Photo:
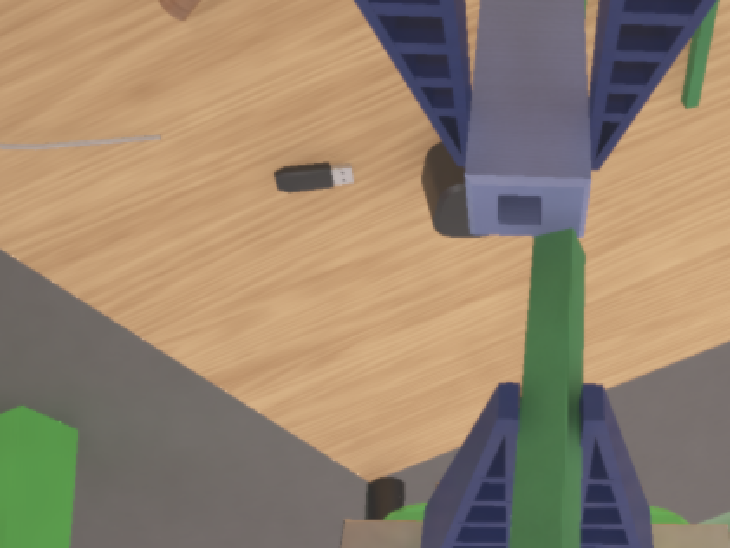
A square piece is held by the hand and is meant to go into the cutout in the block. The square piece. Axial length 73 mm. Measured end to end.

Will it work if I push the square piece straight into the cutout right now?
Not yet. Tilt the square piece's back end 3° right and 5° to the far side, pivoting on its tip. Turn it 22° clockwise, as seen from its back end. Move the square piece 9 mm left and 4 mm to the near side. Then push it straight in.
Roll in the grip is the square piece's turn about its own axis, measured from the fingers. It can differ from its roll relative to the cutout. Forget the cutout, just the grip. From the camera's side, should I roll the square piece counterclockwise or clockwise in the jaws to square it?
clockwise
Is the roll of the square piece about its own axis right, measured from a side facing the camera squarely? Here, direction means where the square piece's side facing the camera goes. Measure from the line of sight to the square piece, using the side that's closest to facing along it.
No
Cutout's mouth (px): [519, 210]
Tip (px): [559, 246]
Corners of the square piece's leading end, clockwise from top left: [532, 236], [573, 227], [586, 256], [547, 264]
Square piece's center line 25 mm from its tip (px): [555, 341]
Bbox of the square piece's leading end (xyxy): [532, 227, 586, 264]
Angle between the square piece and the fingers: 91°
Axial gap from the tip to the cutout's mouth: 6 mm
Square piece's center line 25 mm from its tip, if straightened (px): [560, 347]
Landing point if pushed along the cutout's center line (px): [559, 223]
